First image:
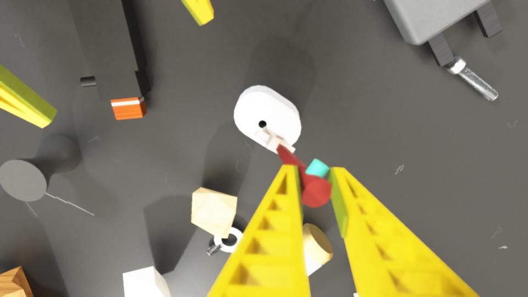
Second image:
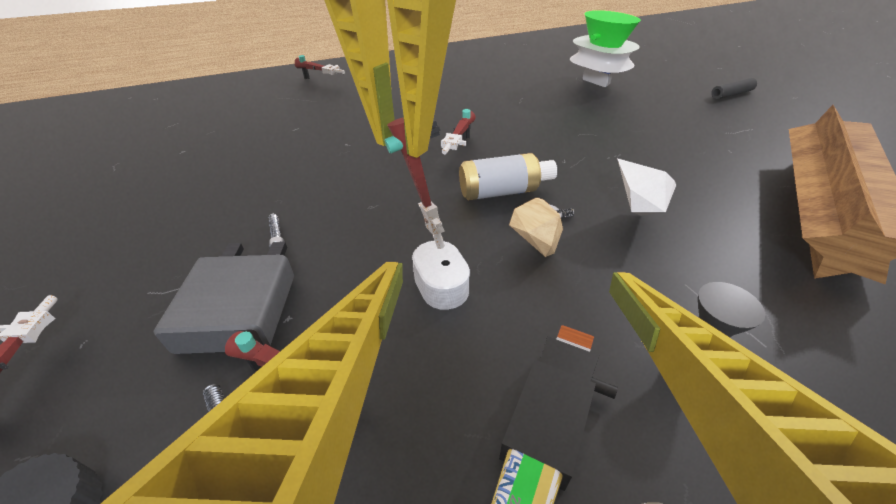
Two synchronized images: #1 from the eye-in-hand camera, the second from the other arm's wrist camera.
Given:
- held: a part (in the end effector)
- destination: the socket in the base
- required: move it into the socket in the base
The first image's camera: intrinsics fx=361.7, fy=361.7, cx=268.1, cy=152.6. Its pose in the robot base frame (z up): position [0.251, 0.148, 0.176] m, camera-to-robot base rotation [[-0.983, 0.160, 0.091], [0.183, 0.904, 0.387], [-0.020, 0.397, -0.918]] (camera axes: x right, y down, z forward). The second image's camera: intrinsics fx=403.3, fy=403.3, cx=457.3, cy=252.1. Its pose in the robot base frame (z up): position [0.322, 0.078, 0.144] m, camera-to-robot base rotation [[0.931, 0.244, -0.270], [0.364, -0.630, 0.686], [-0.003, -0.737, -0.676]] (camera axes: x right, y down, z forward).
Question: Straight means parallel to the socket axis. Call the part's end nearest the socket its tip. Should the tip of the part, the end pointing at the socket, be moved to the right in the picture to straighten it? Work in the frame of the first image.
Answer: Yes

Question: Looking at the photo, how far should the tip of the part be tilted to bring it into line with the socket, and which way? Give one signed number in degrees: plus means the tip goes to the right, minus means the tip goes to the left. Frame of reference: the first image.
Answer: 18°

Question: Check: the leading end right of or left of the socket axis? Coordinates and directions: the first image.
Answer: right

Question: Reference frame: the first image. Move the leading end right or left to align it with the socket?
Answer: left
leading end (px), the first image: [266, 130]
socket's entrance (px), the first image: [262, 124]
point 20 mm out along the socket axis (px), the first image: [260, 139]
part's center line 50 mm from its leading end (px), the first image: [309, 182]
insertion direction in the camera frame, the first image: [0.02, -0.40, 0.92]
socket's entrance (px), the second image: [445, 262]
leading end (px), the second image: [440, 246]
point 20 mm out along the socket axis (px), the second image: [444, 229]
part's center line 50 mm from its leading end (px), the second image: [405, 139]
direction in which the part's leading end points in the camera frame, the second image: [0.25, 0.82, 0.51]
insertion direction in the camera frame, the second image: [0.00, 0.74, 0.68]
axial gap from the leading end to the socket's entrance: 9.4 mm
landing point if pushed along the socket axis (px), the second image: [441, 262]
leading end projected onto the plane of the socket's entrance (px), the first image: [266, 123]

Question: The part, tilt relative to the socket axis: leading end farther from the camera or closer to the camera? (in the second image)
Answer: closer
